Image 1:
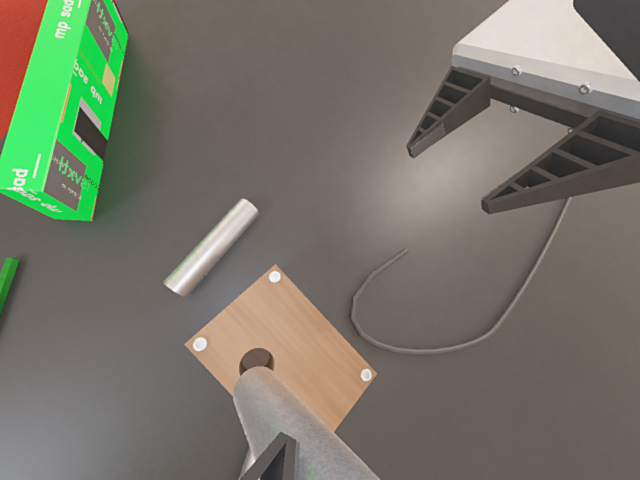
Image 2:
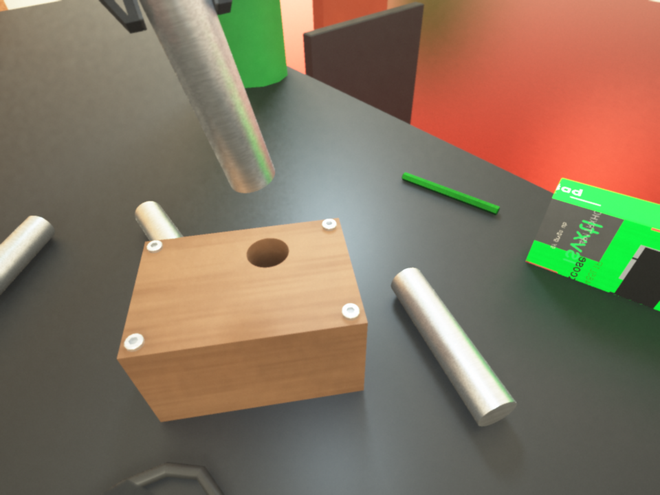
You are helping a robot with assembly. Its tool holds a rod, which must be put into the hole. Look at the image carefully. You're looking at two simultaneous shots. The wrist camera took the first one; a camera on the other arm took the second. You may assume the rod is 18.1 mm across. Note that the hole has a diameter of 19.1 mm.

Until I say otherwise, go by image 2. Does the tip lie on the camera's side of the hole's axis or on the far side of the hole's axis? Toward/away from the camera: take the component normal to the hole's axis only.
far side
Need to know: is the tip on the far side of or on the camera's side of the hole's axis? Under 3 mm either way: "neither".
neither
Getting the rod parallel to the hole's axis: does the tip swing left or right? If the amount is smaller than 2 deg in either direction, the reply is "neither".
left
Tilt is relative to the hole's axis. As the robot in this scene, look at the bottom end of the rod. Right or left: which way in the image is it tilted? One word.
right
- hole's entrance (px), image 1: [257, 366]
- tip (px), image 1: [256, 390]
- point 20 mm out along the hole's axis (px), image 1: [258, 374]
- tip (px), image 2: [252, 176]
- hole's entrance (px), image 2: [267, 252]
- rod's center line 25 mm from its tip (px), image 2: [228, 121]
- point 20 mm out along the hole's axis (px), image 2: [261, 217]
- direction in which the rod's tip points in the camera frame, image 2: [0.20, 0.63, 0.75]
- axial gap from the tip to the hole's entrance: 38.6 mm
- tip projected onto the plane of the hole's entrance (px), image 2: [265, 249]
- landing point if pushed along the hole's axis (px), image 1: [254, 370]
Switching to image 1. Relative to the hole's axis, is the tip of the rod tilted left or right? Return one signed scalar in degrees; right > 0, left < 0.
-11
